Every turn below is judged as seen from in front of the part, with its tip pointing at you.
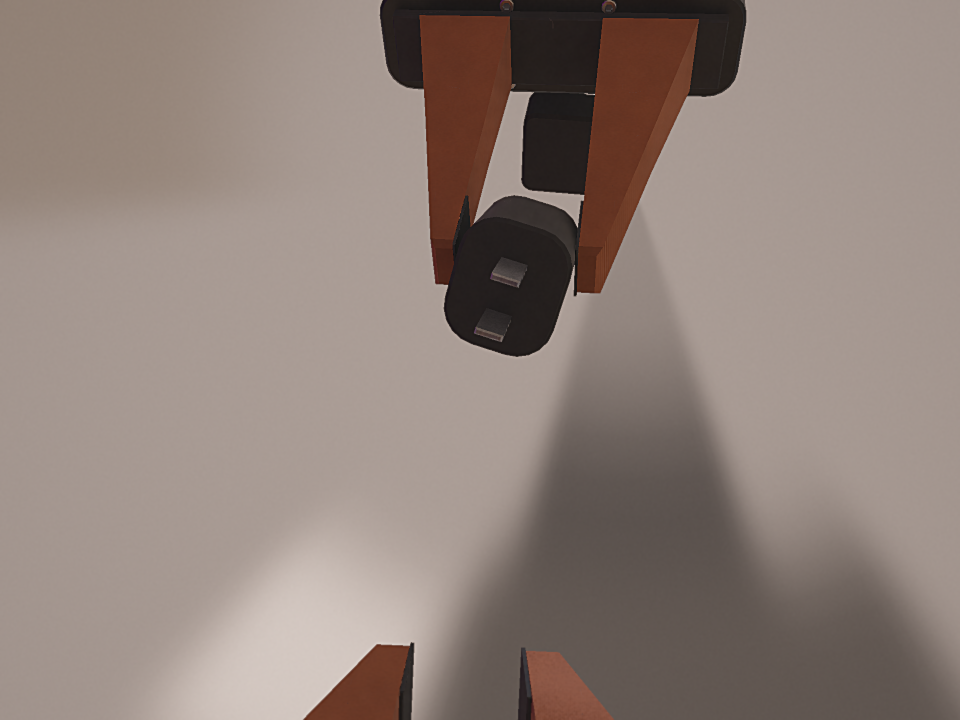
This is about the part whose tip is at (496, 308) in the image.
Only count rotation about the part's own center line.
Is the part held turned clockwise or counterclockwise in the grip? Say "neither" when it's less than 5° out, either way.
clockwise
